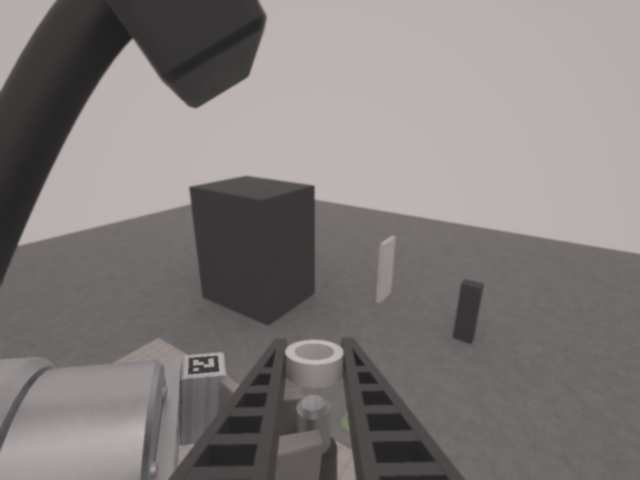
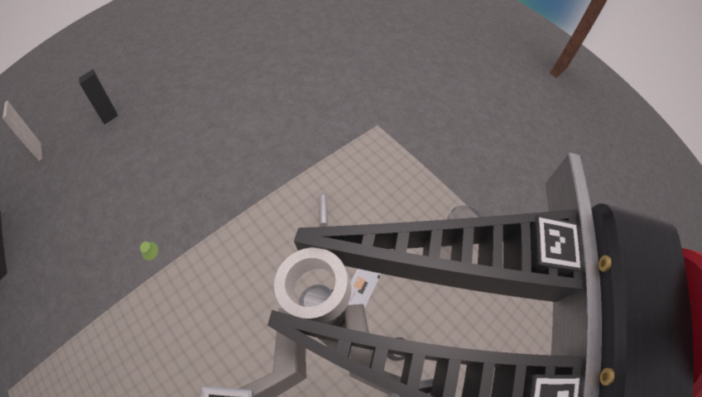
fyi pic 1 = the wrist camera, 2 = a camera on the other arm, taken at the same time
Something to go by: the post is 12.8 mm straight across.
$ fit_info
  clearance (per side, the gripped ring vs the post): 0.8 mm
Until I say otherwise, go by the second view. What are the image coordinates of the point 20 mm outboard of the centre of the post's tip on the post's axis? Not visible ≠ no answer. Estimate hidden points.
(307,284)

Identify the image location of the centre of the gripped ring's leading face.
(316,291)

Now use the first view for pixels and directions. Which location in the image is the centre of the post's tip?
(313,402)

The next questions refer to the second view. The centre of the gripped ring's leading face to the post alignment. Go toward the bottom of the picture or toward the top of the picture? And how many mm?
0 mm

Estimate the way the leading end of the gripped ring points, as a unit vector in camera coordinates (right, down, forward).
[0.15, 0.55, 0.82]

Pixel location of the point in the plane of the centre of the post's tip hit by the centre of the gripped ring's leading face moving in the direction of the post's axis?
(321,300)

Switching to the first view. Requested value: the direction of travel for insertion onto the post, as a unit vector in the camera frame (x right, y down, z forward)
[0.00, 0.97, 0.23]

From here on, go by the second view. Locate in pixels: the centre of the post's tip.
(316,301)

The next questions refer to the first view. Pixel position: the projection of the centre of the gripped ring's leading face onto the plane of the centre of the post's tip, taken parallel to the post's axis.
(314,405)

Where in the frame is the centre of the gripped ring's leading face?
(314,373)

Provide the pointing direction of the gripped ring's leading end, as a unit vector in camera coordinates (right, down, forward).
[-0.02, 0.99, 0.10]
